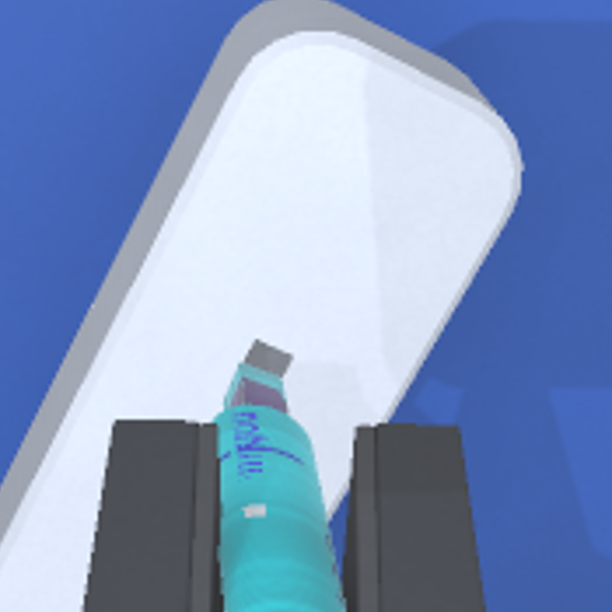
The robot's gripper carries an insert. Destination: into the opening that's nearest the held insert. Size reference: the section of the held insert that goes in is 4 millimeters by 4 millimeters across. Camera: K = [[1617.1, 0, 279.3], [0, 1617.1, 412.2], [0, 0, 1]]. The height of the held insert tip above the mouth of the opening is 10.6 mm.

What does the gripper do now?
Swing the insert's back end 6° away from the viewer, pivoting on its tip. Turn it 5° clockwise, as seen from its back end. Shift the insert 2 mm to the right and 3 mm away from the viewer. Then push it straight in.

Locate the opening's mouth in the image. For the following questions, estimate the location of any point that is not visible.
(264, 365)

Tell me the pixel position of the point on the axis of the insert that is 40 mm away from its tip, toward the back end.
(281, 584)

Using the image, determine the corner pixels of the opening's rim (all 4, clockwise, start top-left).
(255, 338), (294, 356), (274, 392), (235, 375)

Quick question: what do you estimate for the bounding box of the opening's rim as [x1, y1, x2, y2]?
[235, 338, 294, 392]

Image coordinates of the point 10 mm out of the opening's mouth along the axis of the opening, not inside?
(274, 410)

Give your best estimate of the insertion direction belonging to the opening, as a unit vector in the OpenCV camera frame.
[-0.10, -0.43, 0.90]

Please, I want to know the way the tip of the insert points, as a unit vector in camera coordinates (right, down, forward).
[-0.07, -0.34, 0.94]

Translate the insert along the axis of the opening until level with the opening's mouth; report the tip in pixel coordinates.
(243, 342)
